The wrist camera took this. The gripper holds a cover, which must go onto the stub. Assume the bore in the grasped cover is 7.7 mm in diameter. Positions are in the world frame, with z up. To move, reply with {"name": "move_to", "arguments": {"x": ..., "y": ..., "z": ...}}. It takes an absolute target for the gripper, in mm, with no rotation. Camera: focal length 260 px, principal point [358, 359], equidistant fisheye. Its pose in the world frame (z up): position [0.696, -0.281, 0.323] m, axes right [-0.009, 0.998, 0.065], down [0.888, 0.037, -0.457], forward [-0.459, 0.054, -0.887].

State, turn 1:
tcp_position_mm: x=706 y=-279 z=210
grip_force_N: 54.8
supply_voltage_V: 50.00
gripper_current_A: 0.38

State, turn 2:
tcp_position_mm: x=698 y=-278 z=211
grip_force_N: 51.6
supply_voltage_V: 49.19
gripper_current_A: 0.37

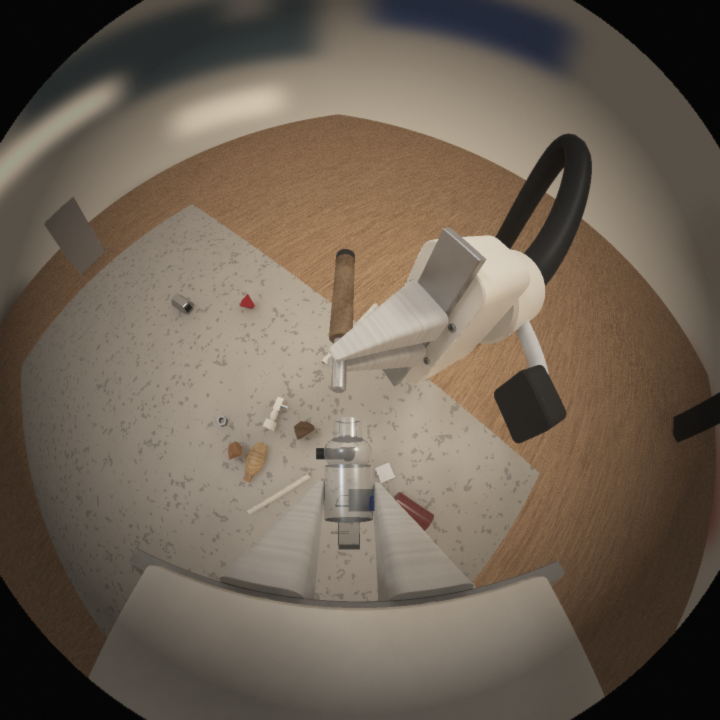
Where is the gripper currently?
x=698 y=-278 z=211

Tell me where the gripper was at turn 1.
x=706 y=-279 z=210
